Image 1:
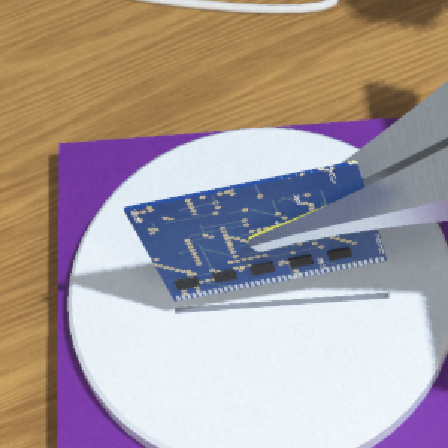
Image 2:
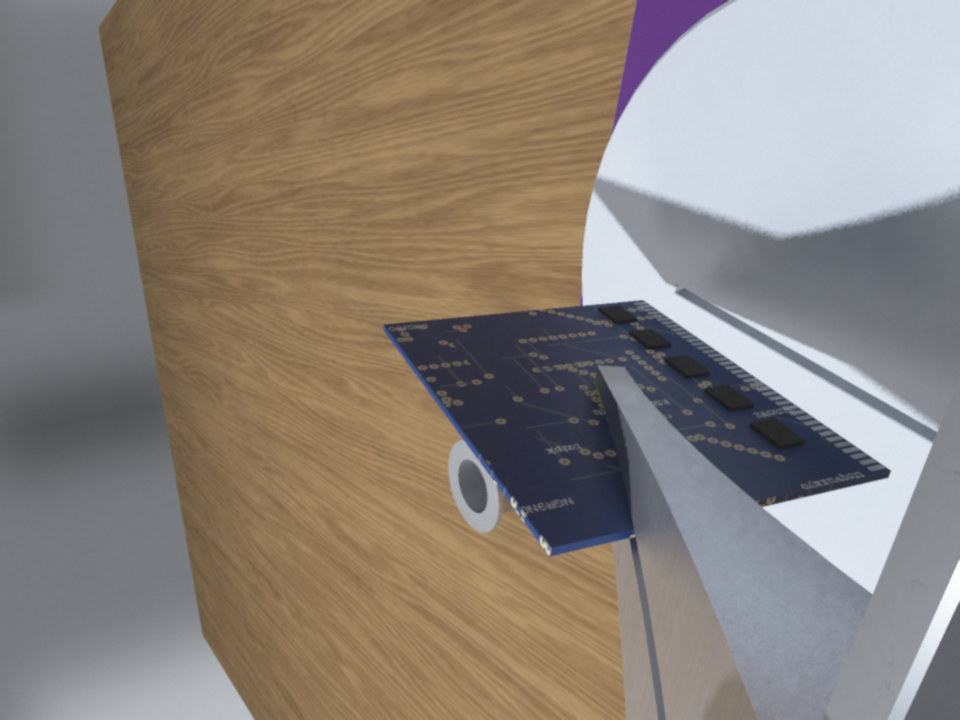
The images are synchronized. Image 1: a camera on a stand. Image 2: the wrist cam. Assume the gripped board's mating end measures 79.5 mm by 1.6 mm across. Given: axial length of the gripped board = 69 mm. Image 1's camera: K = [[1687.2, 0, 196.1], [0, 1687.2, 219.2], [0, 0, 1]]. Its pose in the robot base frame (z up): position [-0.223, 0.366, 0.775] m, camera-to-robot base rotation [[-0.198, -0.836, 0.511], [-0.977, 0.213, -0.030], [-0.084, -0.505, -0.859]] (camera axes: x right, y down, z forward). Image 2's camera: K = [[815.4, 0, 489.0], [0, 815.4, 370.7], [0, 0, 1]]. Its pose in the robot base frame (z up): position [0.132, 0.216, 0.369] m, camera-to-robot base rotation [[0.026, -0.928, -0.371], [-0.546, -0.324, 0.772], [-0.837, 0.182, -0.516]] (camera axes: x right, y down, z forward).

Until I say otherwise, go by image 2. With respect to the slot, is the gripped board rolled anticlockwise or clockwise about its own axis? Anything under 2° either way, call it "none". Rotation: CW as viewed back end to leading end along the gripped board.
anticlockwise

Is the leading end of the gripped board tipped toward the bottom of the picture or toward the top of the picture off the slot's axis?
down

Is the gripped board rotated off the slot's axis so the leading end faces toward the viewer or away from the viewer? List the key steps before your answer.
If it were straight, the gripped board would be seen about 42° from end-on
It's seen about 49° from end-on
Its back end leans 49 - 42 = 7° away from the viewer, so its leading end points toward the viewer
Answer: toward

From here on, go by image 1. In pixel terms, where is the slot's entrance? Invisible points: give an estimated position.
[281, 302]

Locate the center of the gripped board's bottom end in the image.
[279, 279]

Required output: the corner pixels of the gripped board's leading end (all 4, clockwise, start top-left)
[178, 297], [381, 258], [382, 262], [179, 300]

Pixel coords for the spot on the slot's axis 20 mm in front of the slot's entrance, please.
[279, 276]

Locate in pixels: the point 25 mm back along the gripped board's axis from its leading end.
[265, 247]

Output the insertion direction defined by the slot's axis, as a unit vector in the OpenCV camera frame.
[0.08, 0.51, 0.86]

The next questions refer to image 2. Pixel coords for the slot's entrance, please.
[797, 358]

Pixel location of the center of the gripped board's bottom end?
[744, 373]

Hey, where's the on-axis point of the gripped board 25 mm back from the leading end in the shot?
[648, 387]

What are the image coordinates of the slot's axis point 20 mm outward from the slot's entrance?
[737, 374]

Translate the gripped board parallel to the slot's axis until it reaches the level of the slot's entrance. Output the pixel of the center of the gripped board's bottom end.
[797, 358]

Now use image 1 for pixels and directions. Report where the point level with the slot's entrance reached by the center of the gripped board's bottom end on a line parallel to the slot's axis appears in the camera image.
[281, 302]

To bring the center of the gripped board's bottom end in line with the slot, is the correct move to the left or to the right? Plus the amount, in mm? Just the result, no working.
0.1 mm left
